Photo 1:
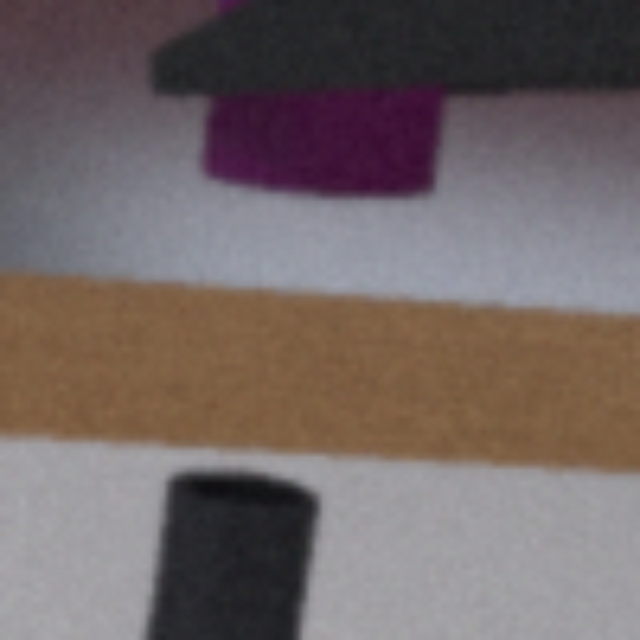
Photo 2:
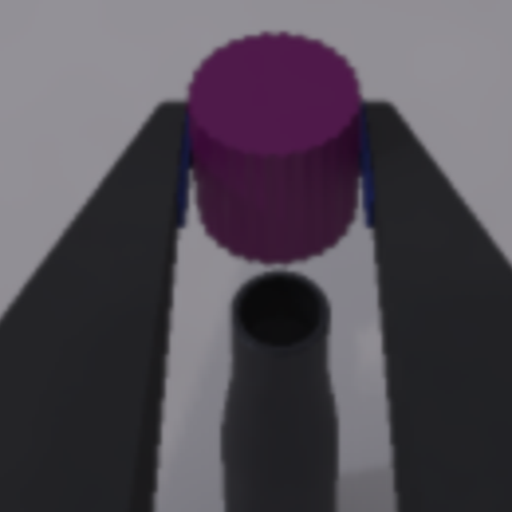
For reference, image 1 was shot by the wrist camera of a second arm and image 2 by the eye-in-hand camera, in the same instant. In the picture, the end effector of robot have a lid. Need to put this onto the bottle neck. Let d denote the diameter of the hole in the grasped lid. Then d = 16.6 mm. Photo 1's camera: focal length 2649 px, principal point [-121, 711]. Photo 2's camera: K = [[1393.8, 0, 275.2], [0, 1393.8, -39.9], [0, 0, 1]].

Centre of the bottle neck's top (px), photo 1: [244, 488]
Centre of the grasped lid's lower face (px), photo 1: [316, 181]
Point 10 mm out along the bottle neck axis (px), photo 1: [258, 393]
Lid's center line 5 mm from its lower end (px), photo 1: [322, 128]
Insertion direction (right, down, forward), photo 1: [-0.09, 0.94, 0.34]
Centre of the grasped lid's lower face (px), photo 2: [277, 200]
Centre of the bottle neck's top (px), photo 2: [280, 310]
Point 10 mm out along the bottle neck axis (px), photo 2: [280, 272]
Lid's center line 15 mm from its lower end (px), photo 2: [275, 124]
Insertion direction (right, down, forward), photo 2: [0.00, 0.75, 0.66]
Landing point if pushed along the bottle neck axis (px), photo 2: [277, 333]
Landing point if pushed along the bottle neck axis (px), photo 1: [269, 499]

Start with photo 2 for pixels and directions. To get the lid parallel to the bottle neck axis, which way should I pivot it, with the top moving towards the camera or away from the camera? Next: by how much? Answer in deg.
2° towards

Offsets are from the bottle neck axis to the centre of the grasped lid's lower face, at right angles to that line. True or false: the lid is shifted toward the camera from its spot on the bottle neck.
True

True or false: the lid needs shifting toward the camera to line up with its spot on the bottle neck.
False

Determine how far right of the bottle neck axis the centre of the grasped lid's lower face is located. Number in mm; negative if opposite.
-0.4
